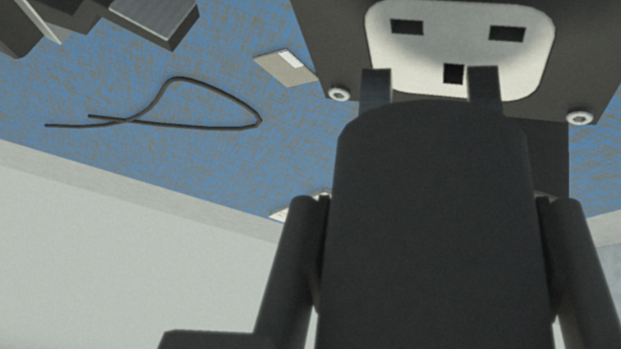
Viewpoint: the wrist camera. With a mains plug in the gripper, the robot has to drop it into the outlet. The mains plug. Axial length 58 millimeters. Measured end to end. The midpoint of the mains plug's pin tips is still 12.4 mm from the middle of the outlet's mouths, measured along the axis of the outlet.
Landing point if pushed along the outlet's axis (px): (435, 55)
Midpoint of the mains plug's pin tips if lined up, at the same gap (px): (448, 99)
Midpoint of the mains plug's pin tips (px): (429, 98)

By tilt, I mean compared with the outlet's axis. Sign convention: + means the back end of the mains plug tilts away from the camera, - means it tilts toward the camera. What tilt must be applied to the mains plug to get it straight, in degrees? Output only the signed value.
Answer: +5.4

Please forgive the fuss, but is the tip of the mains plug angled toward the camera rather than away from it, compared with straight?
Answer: No

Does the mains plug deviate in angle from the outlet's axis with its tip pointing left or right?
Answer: Left

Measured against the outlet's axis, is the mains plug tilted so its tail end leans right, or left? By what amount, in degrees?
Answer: 7.5° right
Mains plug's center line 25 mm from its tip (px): (430, 197)
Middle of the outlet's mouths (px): (454, 56)
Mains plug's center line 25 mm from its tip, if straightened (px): (413, 199)
